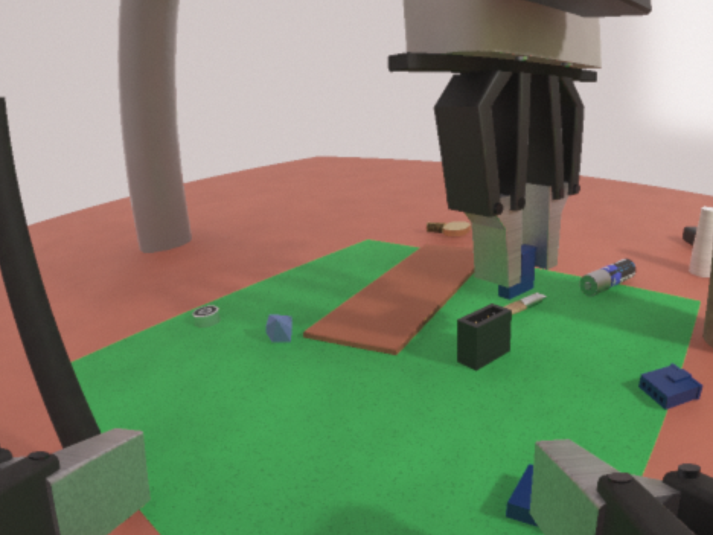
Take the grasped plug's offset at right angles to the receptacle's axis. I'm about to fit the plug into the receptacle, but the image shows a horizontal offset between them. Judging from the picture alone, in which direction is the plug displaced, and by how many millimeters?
Right, 15 mm.
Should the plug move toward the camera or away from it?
toward
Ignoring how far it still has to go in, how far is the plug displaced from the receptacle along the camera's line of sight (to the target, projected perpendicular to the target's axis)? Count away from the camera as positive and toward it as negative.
+10 mm
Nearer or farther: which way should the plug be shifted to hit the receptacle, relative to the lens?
Nearer
